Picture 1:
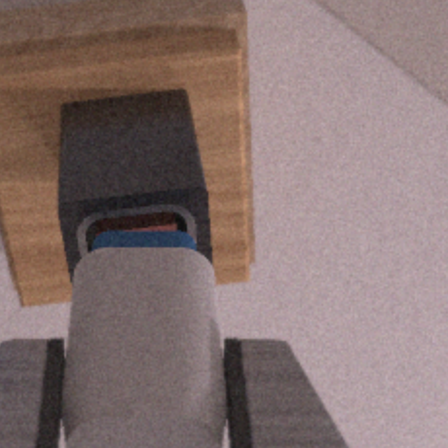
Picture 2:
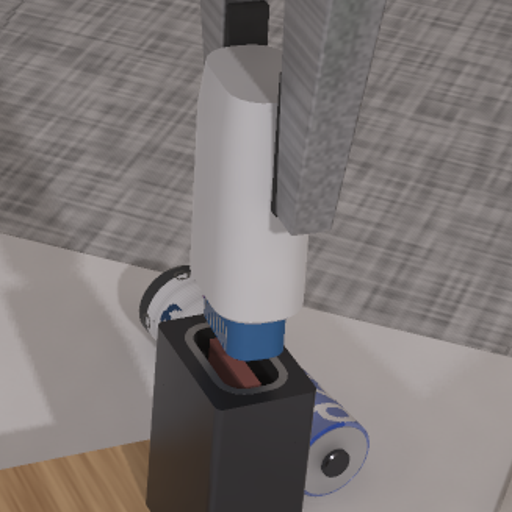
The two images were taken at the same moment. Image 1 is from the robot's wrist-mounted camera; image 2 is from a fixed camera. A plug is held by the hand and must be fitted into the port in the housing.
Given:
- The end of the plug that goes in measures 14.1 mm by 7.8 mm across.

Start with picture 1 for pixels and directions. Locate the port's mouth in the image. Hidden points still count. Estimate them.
(137, 238)

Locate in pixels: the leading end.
(144, 253)

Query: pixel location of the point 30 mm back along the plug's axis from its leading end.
(144, 403)

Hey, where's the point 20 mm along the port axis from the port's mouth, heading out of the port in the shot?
(144, 326)

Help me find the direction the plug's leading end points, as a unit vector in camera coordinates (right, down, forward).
[0.00, -0.64, 0.76]

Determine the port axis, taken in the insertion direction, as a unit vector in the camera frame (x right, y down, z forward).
[-0.05, -0.64, 0.77]

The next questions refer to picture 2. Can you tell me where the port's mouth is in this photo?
(235, 356)

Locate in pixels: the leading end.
(243, 332)

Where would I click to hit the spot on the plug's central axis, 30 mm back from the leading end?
(255, 129)

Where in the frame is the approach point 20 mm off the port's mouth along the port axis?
(247, 229)

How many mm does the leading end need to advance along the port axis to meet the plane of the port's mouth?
4.4 mm

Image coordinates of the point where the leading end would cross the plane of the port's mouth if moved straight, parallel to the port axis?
(240, 359)

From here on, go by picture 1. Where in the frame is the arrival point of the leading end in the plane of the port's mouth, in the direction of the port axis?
(142, 236)

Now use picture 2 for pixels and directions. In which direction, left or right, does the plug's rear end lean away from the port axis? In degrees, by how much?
left, 2 deg

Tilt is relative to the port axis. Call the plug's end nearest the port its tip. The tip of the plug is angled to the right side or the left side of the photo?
It is angled to the right side.

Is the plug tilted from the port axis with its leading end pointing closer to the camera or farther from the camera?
closer

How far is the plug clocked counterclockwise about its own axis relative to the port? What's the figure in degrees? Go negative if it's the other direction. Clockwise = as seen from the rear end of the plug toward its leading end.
-6

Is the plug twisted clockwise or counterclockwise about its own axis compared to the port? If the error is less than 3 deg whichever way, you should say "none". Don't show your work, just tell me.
clockwise

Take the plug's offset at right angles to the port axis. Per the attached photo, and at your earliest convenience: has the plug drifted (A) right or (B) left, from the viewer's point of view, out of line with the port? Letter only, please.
A

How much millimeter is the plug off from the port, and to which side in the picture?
0.7 mm to the right

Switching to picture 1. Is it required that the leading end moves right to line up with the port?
no

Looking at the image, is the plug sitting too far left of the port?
No
